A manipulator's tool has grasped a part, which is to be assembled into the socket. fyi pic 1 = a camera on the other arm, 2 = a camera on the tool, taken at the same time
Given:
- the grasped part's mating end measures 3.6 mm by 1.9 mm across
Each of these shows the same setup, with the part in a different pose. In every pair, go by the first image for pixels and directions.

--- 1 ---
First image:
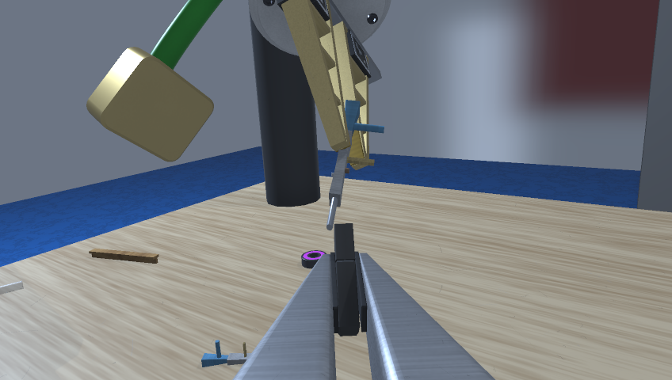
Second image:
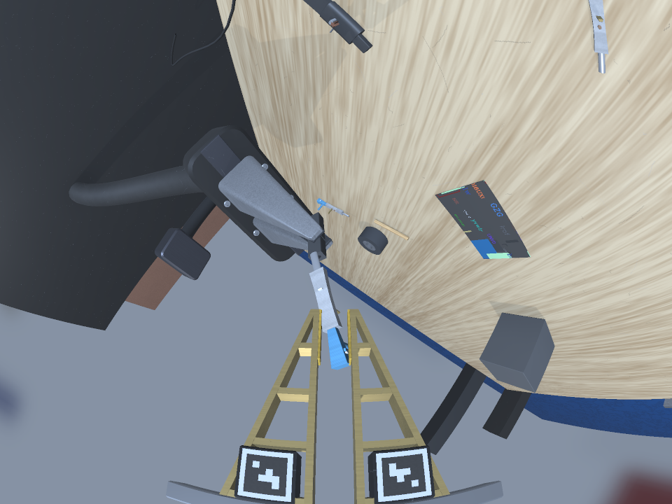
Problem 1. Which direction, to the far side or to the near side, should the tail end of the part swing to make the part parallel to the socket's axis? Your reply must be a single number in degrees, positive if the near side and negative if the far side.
4
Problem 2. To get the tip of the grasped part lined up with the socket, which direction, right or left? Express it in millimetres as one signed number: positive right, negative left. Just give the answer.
4
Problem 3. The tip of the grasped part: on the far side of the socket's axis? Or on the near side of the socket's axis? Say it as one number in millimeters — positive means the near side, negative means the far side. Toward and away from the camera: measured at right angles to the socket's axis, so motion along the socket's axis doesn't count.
0

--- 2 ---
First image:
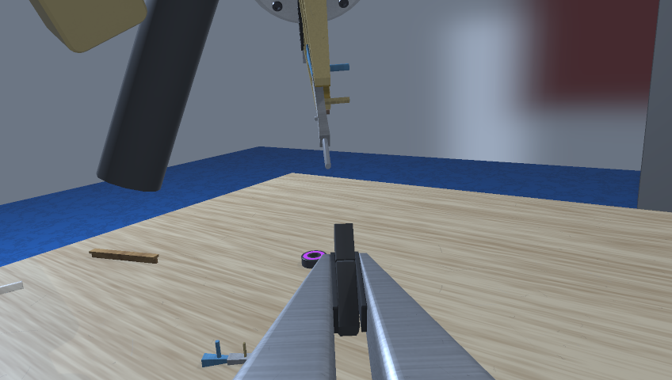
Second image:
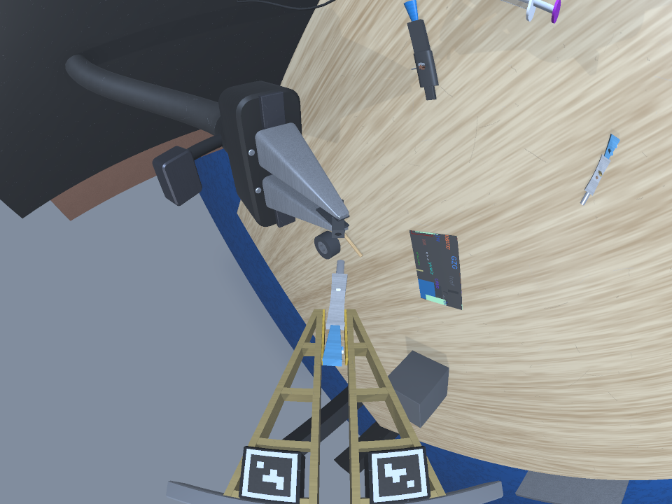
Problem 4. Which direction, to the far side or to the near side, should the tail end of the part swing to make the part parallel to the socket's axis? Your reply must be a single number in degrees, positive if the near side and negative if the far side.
-4
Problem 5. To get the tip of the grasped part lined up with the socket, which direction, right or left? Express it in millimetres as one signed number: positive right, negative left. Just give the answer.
4
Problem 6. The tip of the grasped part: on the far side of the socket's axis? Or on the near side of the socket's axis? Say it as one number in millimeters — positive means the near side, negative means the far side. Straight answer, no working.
-1

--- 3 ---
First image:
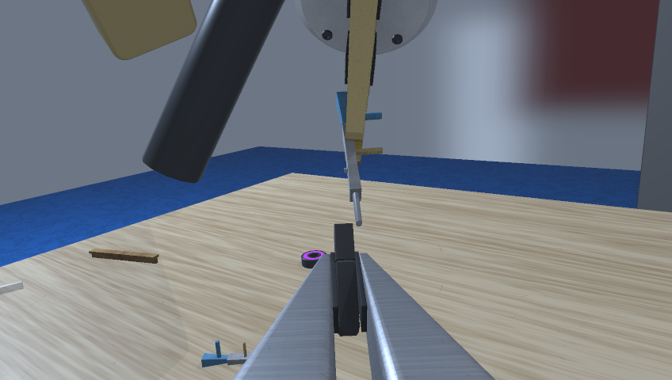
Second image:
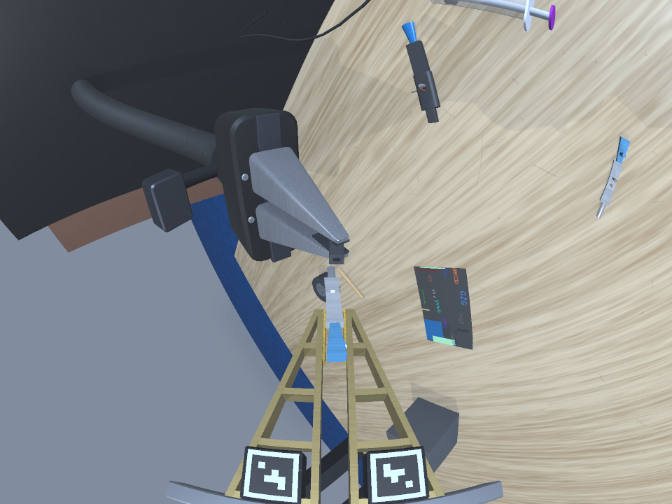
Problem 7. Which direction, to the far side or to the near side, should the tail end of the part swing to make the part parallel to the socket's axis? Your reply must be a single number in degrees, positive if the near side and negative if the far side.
3
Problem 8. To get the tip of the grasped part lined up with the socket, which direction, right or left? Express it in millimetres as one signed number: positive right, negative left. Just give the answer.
-5
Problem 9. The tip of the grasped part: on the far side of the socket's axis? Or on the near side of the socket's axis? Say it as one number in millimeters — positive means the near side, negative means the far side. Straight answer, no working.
2

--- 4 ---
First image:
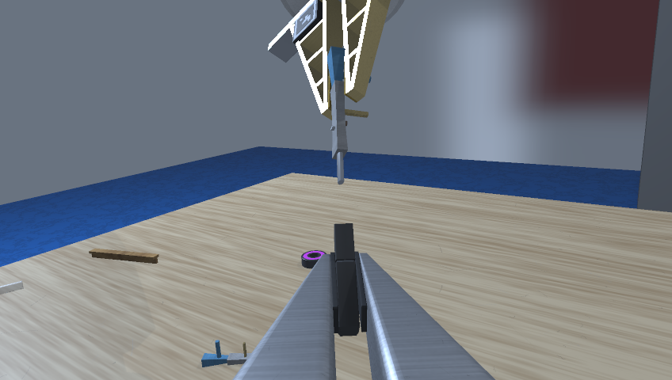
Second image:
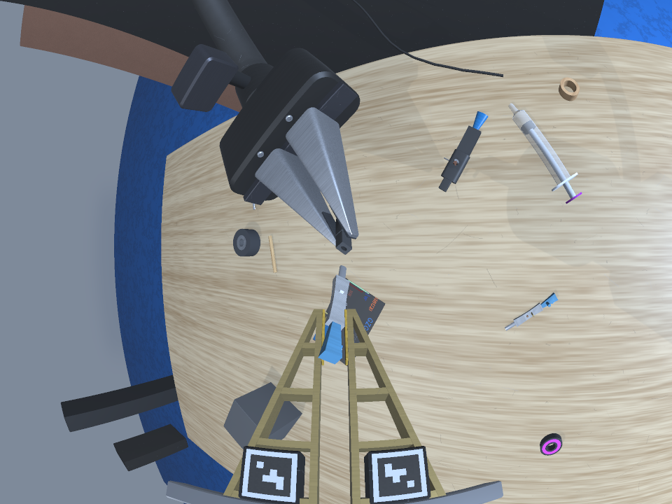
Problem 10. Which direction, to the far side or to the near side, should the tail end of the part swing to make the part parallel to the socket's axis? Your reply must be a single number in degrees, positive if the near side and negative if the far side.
-7
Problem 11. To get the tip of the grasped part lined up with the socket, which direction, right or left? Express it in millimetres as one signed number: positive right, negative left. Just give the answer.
0
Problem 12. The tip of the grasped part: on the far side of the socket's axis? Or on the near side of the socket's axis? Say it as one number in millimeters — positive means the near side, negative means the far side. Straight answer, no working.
1

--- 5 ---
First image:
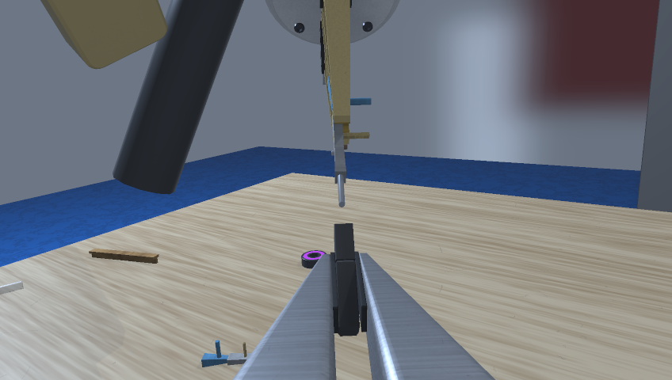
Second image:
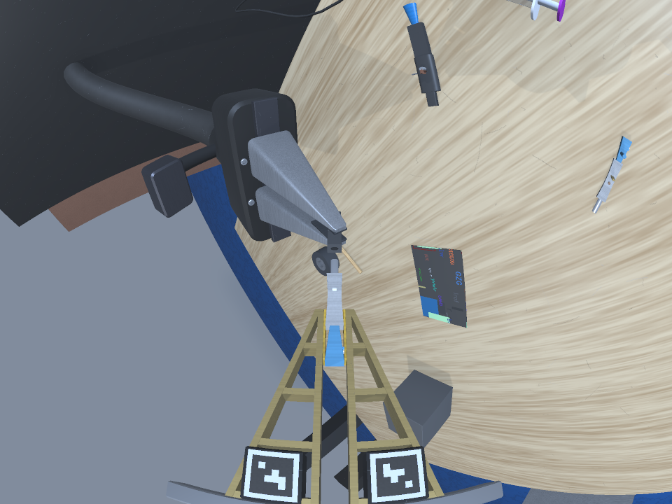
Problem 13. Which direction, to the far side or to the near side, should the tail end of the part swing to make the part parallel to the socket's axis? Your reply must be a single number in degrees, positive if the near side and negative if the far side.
0
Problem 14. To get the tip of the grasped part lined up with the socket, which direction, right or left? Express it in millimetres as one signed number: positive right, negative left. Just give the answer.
0
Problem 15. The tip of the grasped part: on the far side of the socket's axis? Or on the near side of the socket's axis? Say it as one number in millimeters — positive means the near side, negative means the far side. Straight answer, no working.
0
